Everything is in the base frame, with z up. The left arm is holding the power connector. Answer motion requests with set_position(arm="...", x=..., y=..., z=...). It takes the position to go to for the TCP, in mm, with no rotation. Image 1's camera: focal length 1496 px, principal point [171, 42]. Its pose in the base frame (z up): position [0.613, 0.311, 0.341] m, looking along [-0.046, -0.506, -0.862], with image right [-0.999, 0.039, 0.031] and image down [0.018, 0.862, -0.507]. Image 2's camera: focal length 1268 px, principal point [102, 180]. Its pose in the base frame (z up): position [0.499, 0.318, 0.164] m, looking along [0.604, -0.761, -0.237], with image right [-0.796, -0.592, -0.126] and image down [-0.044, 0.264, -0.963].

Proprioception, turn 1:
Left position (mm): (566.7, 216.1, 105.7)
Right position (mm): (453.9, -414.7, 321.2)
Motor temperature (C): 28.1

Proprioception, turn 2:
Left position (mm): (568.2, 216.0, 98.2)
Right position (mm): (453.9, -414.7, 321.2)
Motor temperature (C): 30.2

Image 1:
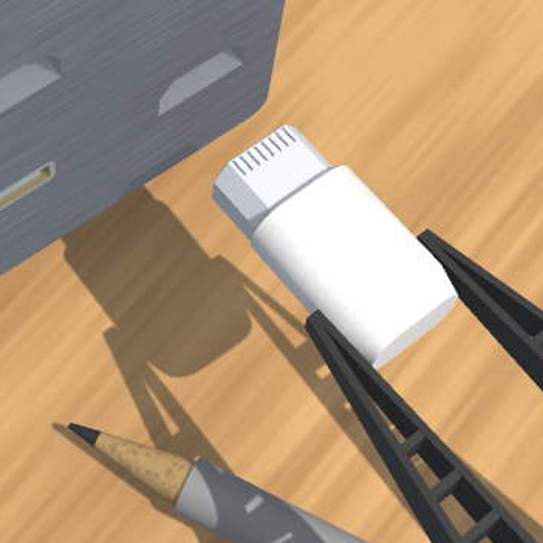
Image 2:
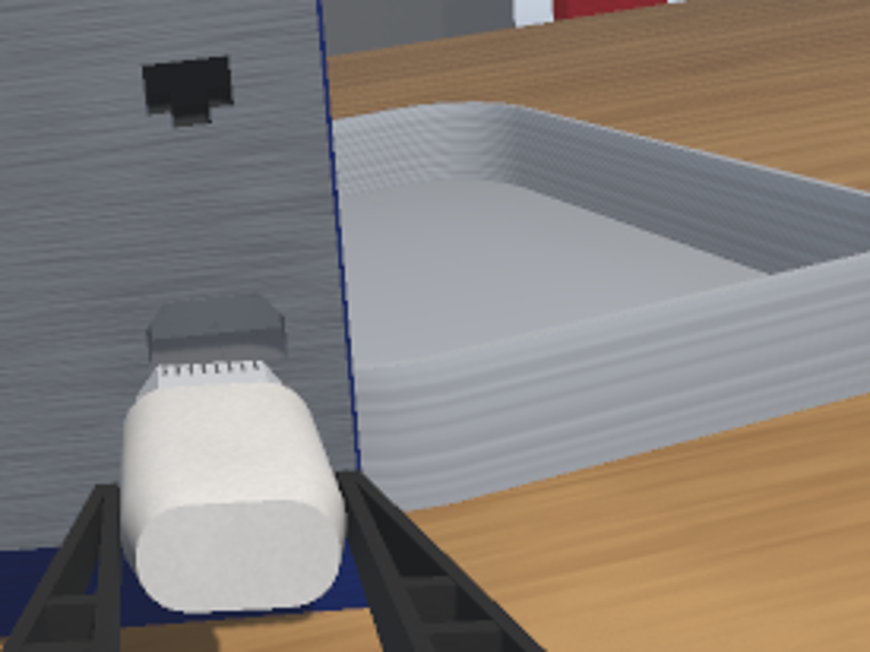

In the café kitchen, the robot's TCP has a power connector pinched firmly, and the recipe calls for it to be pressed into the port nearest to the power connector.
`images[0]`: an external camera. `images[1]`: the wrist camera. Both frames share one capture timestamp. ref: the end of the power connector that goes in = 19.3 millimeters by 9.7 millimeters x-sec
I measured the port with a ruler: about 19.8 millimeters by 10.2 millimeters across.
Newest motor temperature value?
30.2 C

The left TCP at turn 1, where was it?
(566.7, 216.1, 105.7)
